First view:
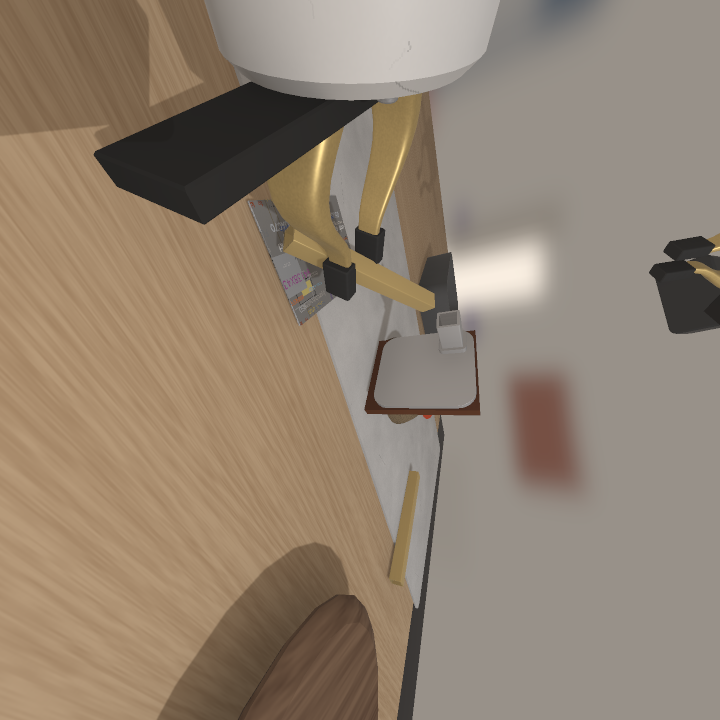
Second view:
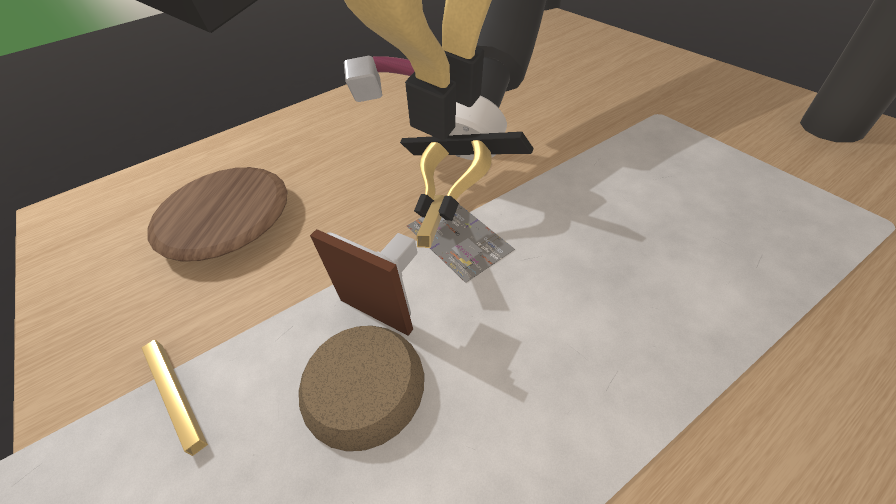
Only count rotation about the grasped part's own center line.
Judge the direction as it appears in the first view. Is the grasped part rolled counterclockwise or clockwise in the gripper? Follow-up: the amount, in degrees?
Counterclockwise, 9 degrees

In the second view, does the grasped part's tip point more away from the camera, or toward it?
Toward

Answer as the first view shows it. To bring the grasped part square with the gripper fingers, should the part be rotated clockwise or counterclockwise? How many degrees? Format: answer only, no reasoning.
Clockwise, 9 degrees
